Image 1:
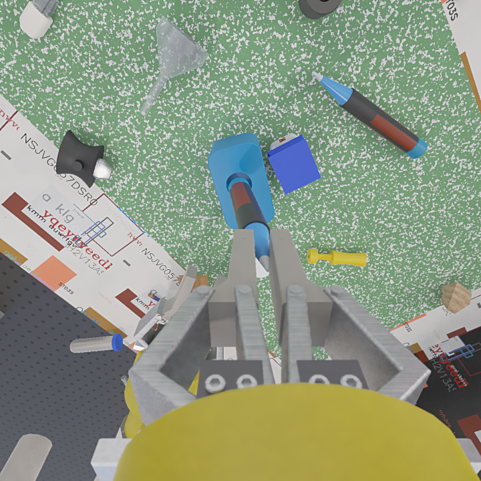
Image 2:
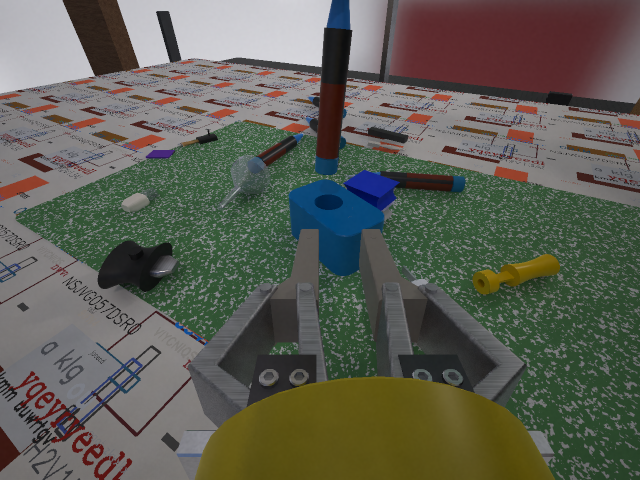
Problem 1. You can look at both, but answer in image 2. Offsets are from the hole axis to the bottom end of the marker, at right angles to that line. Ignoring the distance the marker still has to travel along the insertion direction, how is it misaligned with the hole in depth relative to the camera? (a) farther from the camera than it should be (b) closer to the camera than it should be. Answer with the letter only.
a
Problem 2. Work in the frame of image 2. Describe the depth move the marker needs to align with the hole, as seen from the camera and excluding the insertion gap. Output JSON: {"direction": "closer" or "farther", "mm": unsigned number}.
{"direction": "closer", "mm": 6}
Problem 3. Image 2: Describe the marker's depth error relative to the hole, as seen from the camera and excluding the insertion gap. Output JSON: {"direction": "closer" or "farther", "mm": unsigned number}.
{"direction": "farther", "mm": 6}
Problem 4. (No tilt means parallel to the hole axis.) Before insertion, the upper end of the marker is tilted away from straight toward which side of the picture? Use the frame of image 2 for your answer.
Right
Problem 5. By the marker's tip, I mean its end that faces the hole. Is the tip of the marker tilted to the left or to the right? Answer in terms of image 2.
The tip is tilted to the left.
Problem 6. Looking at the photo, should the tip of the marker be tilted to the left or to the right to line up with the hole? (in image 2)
To the right.
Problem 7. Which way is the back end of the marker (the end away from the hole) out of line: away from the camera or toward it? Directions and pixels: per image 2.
Away from the camera
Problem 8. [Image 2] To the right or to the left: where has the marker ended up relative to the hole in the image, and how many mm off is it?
To the left, 3 mm
